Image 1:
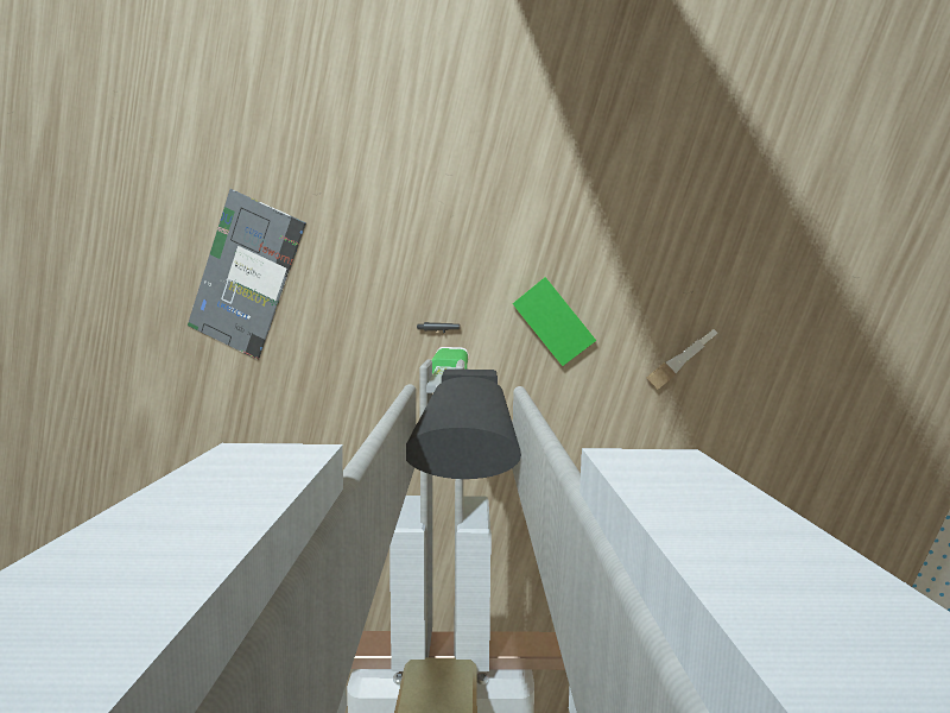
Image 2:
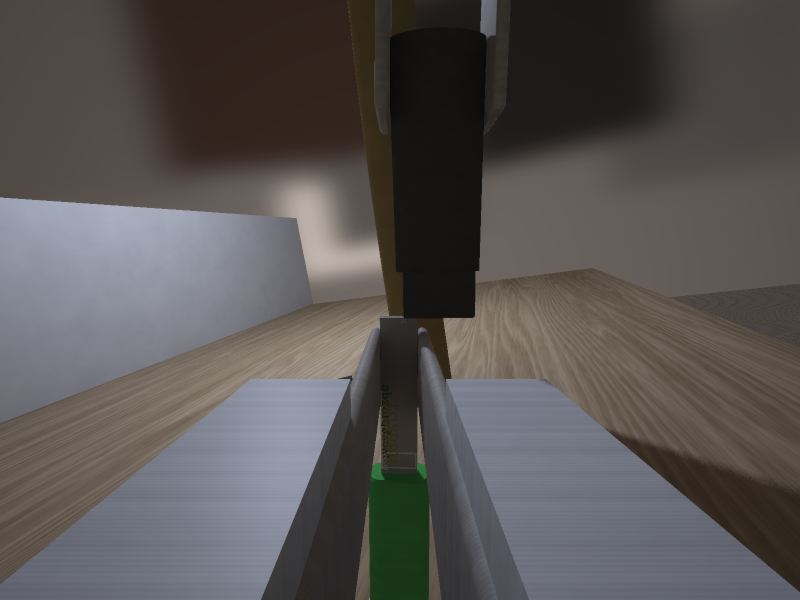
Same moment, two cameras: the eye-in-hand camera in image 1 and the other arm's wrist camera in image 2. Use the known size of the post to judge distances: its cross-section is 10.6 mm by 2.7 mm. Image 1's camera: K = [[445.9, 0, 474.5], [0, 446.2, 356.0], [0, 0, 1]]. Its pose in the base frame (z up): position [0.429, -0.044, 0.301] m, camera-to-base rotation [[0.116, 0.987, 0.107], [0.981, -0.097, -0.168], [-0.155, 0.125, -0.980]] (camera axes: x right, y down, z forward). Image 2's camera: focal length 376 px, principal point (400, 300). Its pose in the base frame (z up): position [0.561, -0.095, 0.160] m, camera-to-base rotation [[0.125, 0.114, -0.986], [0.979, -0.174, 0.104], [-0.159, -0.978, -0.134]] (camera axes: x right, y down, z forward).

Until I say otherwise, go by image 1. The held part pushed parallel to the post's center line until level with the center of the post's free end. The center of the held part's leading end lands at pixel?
(470, 384)
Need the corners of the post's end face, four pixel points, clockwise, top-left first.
(426, 385), (454, 386), (454, 393), (426, 392)
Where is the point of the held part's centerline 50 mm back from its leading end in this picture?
(465, 424)
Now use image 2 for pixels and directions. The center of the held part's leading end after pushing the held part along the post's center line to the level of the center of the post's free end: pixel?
(437, 315)
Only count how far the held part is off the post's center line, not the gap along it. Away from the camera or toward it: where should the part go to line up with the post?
Toward it
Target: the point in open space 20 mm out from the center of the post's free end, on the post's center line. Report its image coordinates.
(398, 244)
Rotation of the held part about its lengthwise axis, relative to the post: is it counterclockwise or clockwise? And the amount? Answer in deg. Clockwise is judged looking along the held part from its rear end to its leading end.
Counterclockwise, 2 deg
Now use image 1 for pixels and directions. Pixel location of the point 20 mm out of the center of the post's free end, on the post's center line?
(436, 402)
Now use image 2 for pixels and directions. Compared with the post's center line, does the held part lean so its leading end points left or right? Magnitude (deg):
Right, 1 deg
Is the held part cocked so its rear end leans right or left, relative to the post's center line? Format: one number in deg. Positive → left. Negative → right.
1
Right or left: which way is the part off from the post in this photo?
It's off to the right.
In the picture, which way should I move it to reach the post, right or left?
left
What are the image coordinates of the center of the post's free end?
(399, 317)
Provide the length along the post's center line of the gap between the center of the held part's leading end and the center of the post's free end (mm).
0.4 mm
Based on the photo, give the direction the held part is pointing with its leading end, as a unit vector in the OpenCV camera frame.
[0.02, 0.99, 0.15]
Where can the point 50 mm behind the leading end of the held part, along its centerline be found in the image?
(437, 128)
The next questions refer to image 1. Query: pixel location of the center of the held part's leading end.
(470, 384)
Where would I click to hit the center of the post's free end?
(440, 389)
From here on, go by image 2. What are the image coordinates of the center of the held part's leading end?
(437, 314)
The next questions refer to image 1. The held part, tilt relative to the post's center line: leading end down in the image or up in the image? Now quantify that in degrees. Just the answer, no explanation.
Up, 1 deg
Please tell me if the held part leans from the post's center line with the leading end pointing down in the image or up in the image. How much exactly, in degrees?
Up, 1 deg
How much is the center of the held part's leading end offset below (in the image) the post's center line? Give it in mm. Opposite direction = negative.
-2.0
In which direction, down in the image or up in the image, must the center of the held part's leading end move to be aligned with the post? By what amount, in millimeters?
Down, 2.0 mm
